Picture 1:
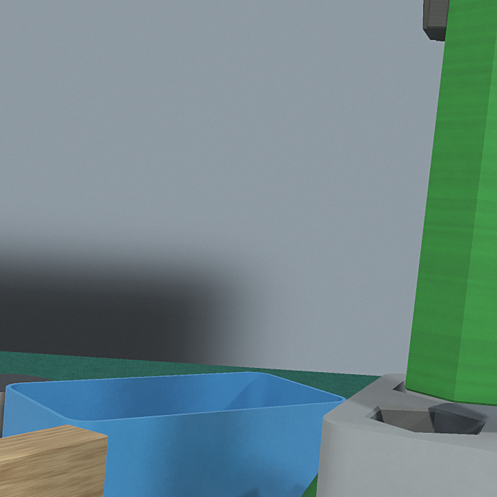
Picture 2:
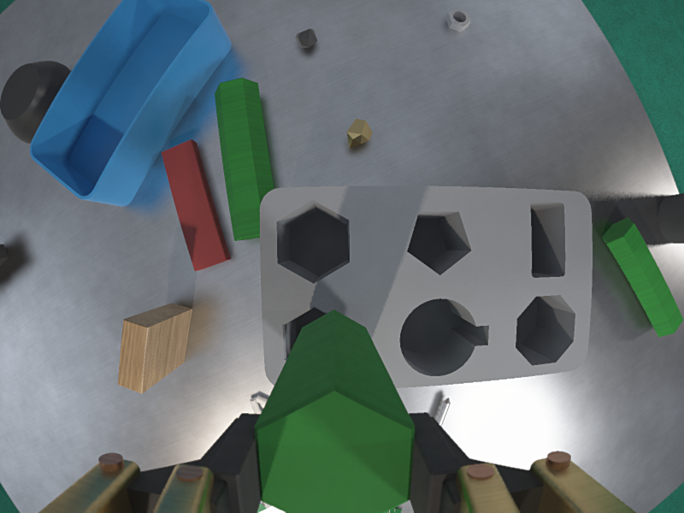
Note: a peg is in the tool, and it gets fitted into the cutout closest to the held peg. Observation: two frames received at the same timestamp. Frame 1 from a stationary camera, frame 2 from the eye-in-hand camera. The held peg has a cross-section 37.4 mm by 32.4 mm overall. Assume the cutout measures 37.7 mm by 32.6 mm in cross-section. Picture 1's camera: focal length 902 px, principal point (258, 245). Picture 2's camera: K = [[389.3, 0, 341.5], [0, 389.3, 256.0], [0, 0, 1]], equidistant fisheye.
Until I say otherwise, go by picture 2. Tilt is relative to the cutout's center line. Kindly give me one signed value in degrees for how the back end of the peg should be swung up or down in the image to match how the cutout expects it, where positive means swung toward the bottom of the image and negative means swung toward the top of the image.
+2°
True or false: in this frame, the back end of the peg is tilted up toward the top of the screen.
True
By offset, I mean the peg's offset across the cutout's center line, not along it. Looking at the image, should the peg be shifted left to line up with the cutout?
Yes
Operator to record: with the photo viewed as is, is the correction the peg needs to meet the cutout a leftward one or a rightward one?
Leftward
